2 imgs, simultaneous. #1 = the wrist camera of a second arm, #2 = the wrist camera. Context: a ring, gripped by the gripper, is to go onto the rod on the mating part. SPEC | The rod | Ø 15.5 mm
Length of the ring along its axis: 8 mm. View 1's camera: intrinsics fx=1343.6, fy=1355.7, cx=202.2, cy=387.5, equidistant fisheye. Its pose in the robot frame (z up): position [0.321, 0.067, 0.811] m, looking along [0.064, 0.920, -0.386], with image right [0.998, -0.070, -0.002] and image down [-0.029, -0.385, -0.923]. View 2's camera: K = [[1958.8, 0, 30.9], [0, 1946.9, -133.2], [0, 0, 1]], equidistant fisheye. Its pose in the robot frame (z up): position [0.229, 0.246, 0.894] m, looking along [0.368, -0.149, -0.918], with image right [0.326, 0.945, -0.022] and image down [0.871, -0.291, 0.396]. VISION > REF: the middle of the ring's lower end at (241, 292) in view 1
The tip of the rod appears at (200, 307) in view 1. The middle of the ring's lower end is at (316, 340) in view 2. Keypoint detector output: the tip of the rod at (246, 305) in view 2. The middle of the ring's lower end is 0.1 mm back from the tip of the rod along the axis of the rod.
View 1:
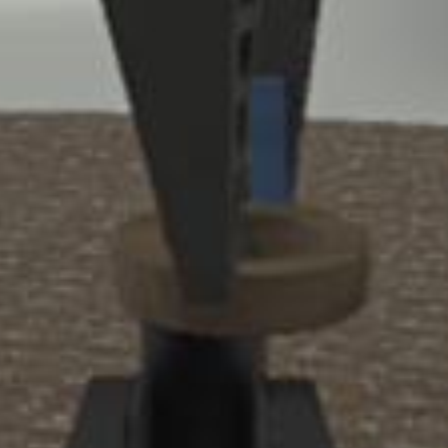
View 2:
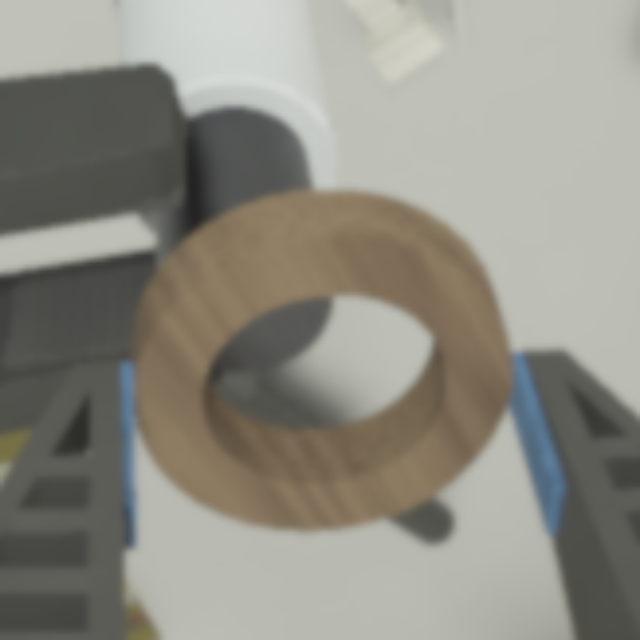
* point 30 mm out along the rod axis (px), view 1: (199, 70)
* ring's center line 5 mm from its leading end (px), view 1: (241, 255)
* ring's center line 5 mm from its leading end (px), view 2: (321, 374)
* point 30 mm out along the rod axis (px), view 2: (272, 534)
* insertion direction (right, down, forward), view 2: [0.03, -0.40, 0.92]
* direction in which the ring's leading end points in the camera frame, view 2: [0.03, -0.40, 0.92]
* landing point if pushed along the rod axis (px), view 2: (316, 339)
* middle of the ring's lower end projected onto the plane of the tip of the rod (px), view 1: (241, 293)
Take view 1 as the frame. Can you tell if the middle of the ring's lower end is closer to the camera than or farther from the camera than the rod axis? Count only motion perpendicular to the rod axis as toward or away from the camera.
farther
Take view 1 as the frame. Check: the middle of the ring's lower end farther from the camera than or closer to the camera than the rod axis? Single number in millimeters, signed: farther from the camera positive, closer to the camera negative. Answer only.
+5
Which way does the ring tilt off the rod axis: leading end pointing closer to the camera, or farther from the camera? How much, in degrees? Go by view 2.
0 degrees
